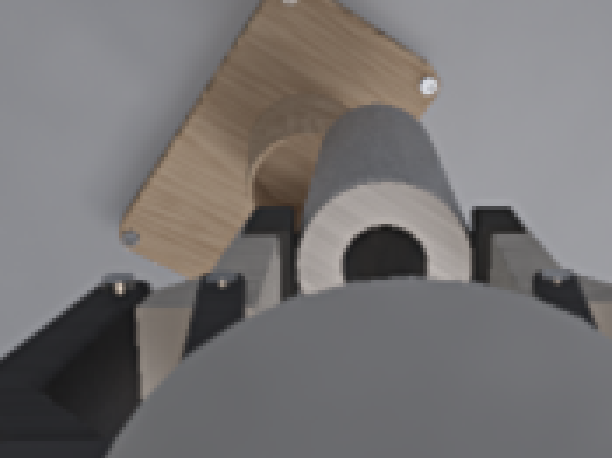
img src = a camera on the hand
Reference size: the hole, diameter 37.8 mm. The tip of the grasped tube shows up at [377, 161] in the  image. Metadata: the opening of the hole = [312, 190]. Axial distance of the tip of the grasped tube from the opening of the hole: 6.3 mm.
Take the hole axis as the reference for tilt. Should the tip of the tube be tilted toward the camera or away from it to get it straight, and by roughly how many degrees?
Toward the camera, 13°
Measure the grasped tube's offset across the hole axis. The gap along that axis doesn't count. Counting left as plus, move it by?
21.3 mm
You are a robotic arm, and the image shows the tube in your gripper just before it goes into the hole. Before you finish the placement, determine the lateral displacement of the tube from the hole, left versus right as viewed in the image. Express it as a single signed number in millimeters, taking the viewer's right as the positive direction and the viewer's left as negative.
+21.3 mm
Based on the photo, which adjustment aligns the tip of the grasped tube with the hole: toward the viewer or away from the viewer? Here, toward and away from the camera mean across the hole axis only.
away
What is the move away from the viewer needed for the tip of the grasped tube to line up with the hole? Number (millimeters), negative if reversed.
8.4
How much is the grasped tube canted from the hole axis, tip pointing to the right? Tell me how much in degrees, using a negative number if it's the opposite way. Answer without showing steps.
4
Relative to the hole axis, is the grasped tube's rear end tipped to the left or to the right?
left
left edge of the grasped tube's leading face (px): [319, 172]
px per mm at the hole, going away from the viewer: 2.9
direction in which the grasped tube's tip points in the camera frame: [-0.05, -0.22, 0.97]
